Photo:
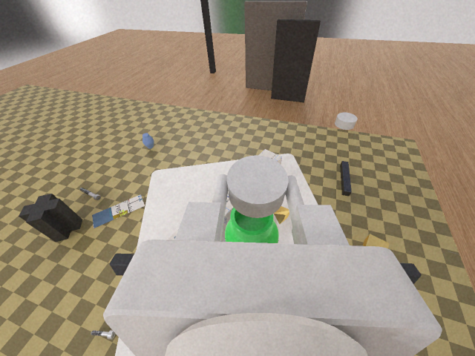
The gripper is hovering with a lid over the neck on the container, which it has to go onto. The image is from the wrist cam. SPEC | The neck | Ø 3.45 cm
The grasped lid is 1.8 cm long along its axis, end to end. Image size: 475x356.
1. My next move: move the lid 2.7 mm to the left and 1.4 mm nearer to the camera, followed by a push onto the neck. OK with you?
Not yet. Tilt the lid's tail end 5° further from the camera, pivoting on its lower end. Then make that move, and push it straight on.

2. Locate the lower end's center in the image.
[256, 192]

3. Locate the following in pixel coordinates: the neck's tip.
[251, 215]

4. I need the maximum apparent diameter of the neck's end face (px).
41

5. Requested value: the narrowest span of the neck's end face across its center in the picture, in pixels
35

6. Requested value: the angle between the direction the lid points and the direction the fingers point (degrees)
73

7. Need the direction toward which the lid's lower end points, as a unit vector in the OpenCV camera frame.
[0.02, 0.62, 0.78]

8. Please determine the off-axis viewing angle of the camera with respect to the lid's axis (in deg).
34

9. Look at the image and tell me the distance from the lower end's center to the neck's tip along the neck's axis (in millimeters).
26.8

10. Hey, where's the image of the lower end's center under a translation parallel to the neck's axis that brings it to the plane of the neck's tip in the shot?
[255, 213]

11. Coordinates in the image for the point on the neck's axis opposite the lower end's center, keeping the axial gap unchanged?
[252, 194]

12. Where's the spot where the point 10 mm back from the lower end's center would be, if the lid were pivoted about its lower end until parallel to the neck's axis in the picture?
[256, 183]
